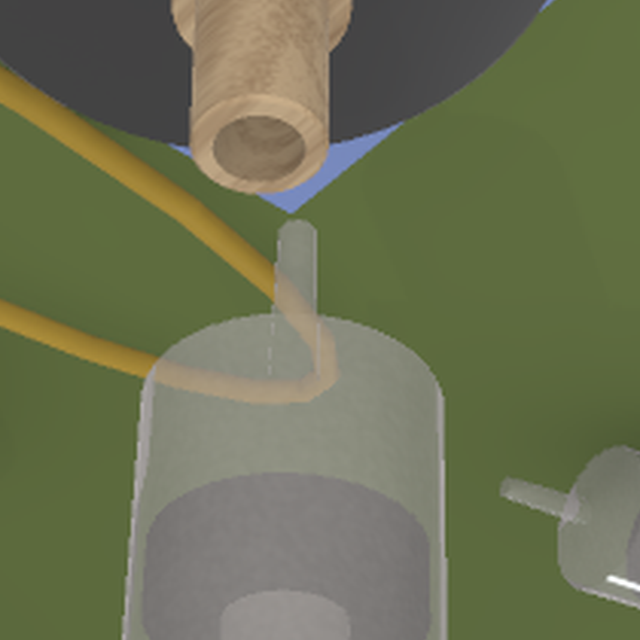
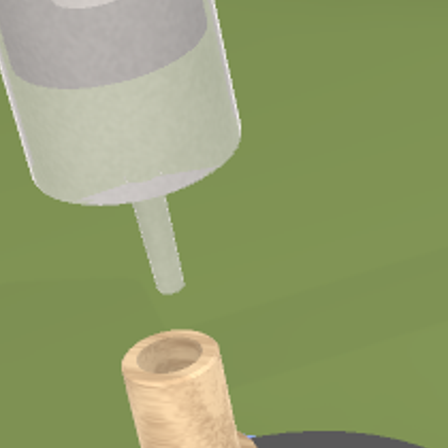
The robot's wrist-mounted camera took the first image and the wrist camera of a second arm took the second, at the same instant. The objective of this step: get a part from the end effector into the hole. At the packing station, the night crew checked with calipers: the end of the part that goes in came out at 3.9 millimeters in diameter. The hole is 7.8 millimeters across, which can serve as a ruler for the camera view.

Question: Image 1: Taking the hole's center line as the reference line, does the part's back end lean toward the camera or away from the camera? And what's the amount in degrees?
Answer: toward, 1°
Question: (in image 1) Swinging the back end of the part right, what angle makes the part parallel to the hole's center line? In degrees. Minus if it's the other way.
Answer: 1
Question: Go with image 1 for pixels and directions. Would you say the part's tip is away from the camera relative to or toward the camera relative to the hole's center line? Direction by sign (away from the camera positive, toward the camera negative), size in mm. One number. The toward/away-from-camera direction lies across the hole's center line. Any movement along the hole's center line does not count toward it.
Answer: 2.1
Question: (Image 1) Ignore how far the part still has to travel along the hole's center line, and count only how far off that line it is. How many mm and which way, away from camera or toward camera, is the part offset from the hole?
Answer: 2.1 mm away from the camera.
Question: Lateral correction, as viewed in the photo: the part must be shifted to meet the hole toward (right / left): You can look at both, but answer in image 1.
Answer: Left
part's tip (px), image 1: x=297, y=233
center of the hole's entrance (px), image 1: x=259, y=149
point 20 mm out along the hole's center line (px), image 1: x=255, y=346
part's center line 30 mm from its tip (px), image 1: x=287, y=542
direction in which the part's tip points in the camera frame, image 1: [0.03, -0.89, 0.45]
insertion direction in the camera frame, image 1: [0.01, -0.90, 0.43]
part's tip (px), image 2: x=170, y=286
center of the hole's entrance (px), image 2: x=169, y=355
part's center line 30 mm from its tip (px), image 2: x=110, y=49
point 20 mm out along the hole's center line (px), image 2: x=134, y=203
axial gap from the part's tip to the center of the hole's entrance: 6.9 mm
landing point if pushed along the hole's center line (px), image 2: x=182, y=336
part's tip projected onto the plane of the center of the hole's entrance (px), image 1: x=298, y=168
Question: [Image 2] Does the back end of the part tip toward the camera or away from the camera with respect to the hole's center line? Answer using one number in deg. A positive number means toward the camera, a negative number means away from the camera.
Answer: 1
